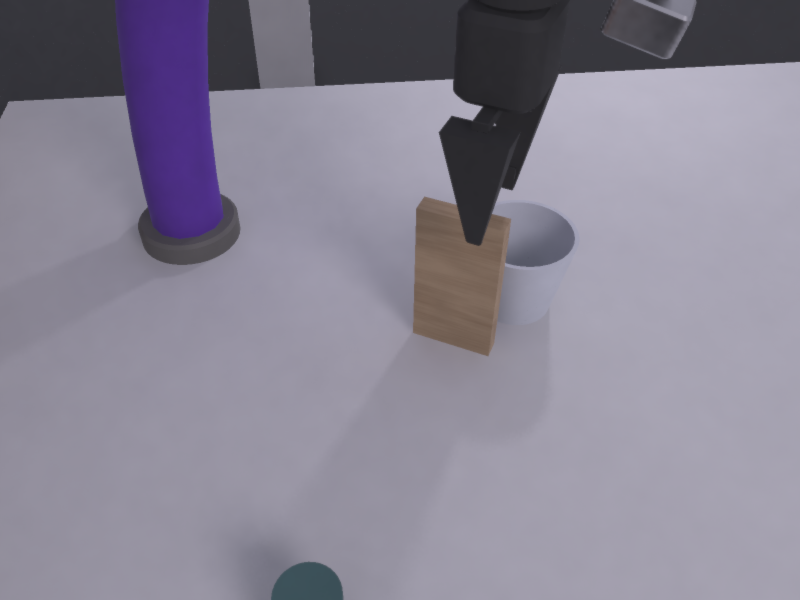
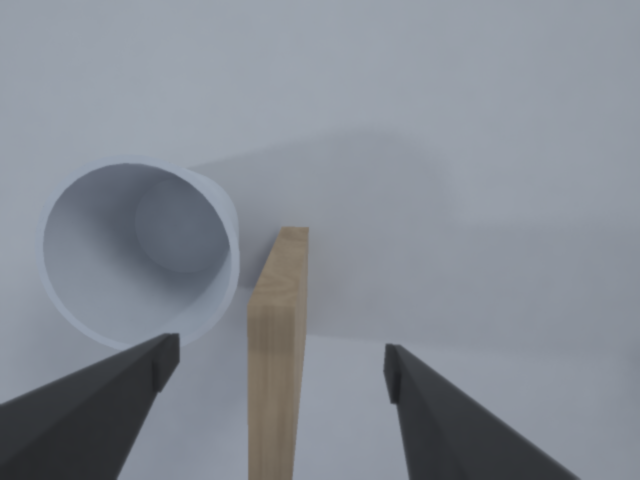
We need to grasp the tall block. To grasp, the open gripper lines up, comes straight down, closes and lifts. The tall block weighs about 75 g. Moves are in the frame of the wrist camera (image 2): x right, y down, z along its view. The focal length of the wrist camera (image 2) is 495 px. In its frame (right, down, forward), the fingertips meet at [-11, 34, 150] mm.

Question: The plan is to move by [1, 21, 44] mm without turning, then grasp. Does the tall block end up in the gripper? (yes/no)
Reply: yes

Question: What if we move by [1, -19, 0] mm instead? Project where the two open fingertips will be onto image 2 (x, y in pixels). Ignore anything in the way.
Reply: [184, 285] and [388, 295]
